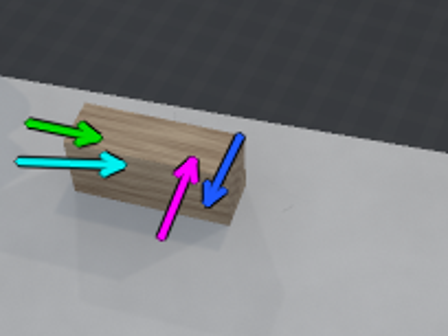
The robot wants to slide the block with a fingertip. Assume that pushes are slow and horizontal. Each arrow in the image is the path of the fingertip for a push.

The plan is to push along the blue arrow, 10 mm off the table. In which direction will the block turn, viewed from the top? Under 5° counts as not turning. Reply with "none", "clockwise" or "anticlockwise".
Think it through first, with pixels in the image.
The push goes from (239, 136) to (207, 202).
In the image, it goes mostly down.
The center of mass is at (157, 164). Projected to the push's height, it's at (158, 174).
The push's line passes right of the center of mass.
Pushing down, right of the center of mass, turns it clockwise.
Answer: clockwise
